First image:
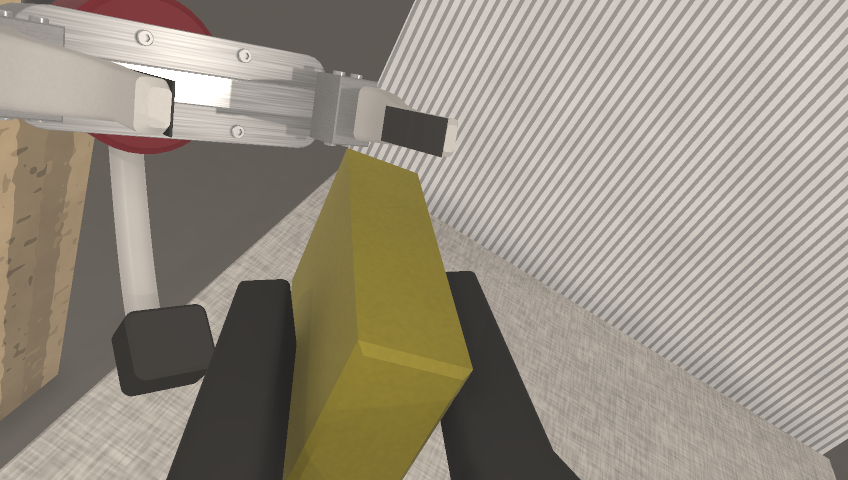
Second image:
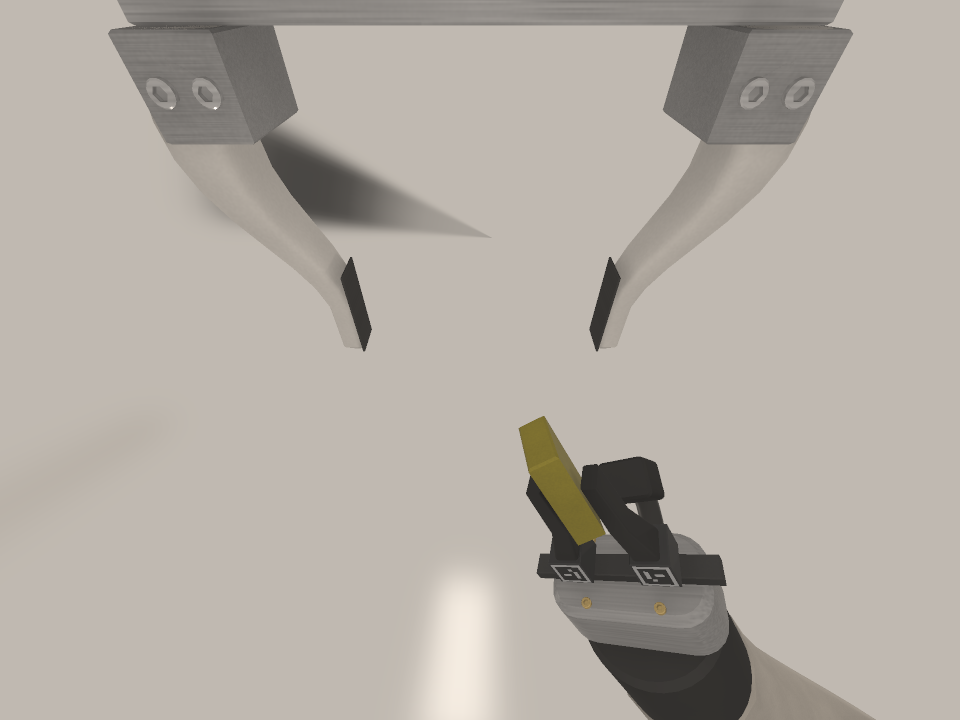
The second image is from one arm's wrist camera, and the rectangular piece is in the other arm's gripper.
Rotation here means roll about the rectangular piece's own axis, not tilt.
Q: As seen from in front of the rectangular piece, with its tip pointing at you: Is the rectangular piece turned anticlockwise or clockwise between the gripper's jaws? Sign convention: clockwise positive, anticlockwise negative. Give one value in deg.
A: -23

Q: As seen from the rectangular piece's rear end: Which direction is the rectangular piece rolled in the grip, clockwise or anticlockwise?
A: clockwise

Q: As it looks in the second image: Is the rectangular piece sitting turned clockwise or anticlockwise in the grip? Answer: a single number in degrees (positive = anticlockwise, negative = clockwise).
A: 23

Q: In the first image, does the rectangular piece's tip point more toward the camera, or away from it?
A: away
